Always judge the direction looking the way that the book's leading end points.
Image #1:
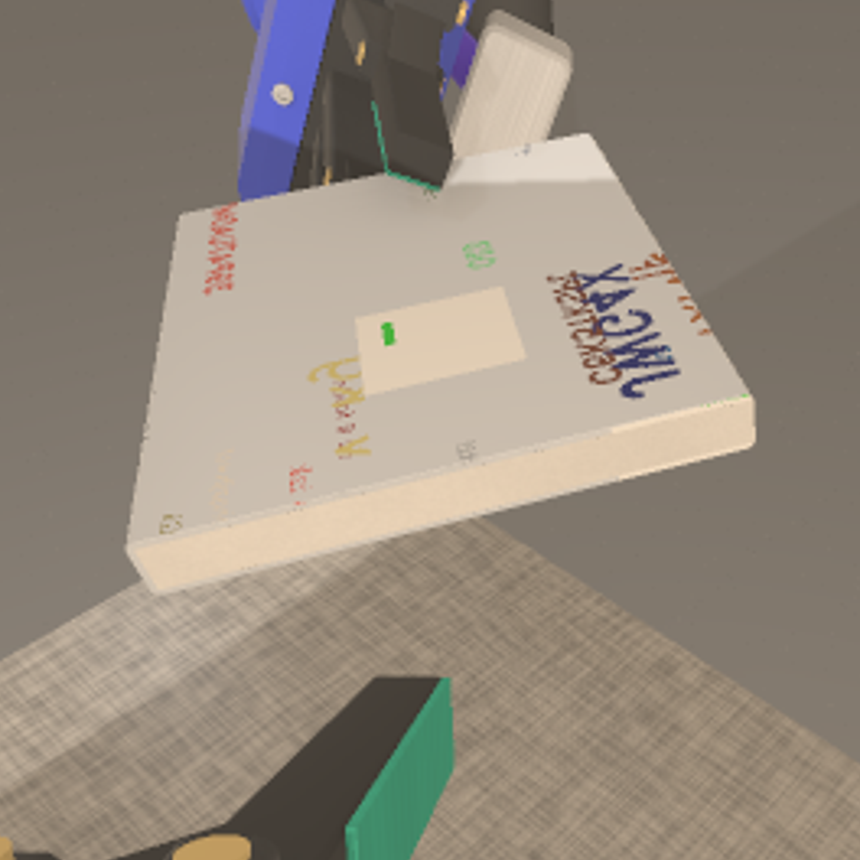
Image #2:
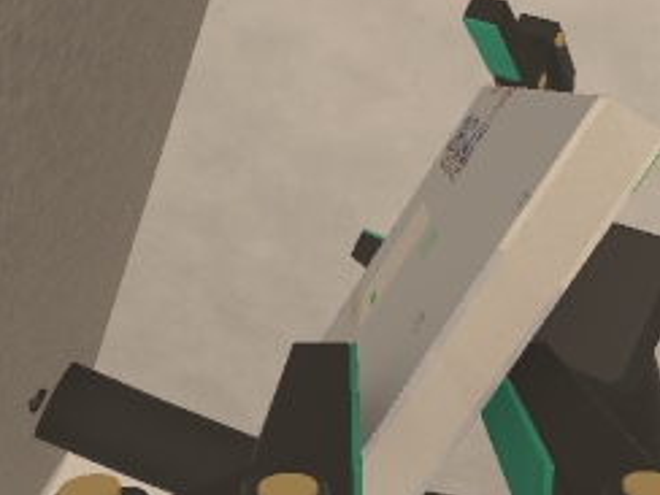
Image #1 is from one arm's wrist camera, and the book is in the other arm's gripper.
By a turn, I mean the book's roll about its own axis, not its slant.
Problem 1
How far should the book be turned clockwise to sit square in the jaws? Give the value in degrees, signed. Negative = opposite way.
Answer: -31
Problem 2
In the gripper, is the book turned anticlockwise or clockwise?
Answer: clockwise
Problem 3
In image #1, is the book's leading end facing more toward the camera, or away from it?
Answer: toward
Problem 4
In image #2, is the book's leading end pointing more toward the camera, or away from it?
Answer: away
